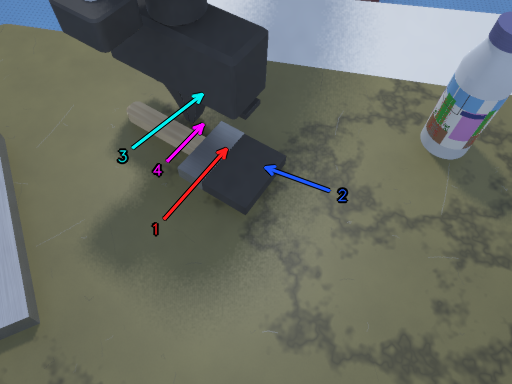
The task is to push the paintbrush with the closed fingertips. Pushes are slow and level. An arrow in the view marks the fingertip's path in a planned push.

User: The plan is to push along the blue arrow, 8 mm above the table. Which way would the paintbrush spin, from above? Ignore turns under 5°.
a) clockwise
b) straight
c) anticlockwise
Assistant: b
